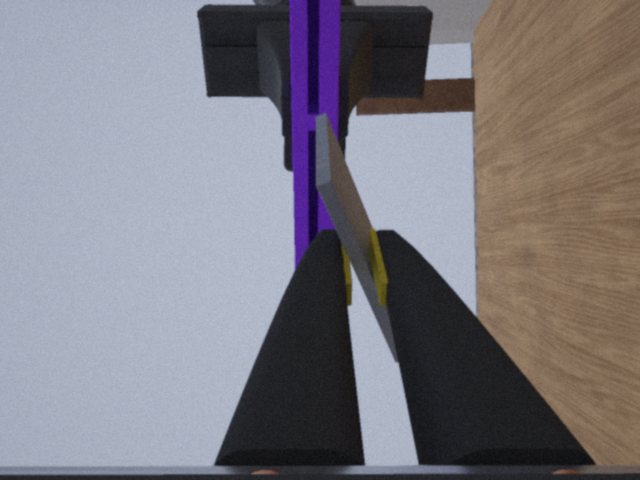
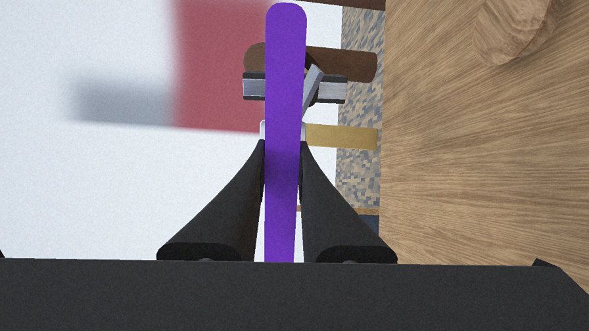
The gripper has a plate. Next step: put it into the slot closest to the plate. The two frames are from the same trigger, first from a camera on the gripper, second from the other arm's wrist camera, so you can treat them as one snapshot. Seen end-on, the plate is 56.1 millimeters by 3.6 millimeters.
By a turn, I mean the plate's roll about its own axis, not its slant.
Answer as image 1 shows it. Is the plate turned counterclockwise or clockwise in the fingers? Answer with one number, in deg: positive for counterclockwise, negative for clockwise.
23
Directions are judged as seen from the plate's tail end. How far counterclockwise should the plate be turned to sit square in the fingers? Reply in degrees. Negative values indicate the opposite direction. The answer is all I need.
-23
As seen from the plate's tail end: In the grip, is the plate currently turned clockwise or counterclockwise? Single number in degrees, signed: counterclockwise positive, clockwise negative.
23
